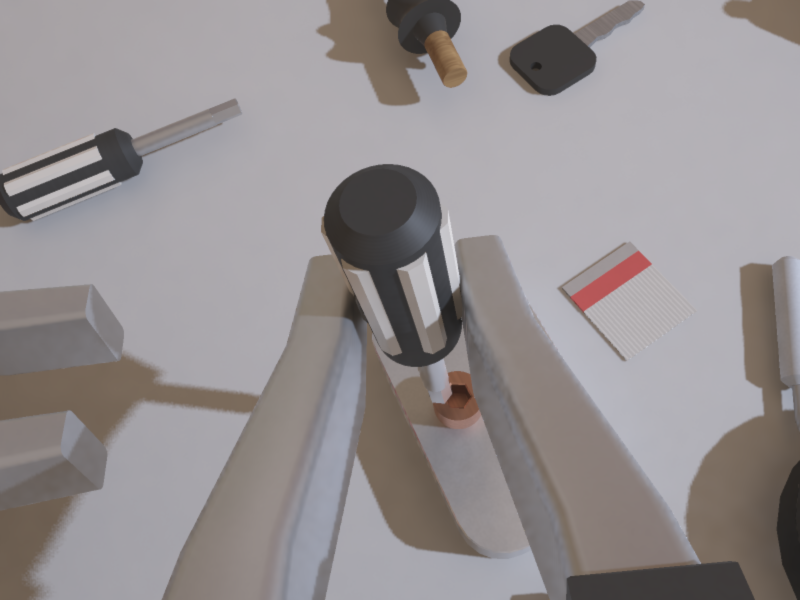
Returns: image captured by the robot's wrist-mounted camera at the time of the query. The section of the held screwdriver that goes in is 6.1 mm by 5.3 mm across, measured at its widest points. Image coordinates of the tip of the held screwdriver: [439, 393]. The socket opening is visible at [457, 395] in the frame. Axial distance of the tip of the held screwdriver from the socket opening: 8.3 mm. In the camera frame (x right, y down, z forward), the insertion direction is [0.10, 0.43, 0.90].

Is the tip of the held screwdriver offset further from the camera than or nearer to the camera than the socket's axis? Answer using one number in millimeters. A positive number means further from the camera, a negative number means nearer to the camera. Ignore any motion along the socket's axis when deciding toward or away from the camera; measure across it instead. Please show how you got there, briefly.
Tip at [439, 393], socket at [457, 395]
Gap along the axis ≈ 8.3 mm
Pushed straight in, it lands at [441, 403]
Its miss has a component of 5.8 px nearer to the camera
Scale that way ≈ 3.76 px/mm
Offset = 5.8 / 3.76 = 1.5 mm
Answer: -1.5

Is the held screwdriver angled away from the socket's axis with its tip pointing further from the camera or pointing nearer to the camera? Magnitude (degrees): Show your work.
If it were straight, the held screwdriver would be seen about 18° from end-on
It's seen about 19° from end-on
Its rear end leans 19 - 18 = 1° further from the camera, so its tip points nearer to the camera
Answer: 1° nearer
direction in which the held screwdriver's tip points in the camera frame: [0.15, 0.43, 0.89]
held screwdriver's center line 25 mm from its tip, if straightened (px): [434, 357]
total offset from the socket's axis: 4.6 mm
